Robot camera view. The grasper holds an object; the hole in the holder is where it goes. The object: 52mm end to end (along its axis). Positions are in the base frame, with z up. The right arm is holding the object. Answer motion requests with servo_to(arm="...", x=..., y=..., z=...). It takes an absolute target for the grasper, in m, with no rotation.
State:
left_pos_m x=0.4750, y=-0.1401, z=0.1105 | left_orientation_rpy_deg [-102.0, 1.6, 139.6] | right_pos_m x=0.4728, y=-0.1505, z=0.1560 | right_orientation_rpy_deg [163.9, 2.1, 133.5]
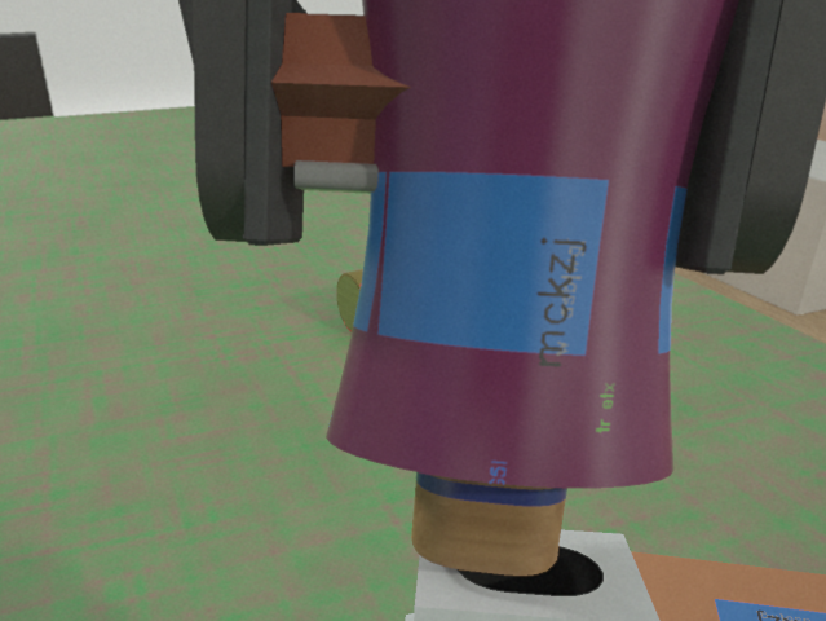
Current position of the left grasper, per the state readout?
x=0.4750, y=-0.1401, z=0.1105
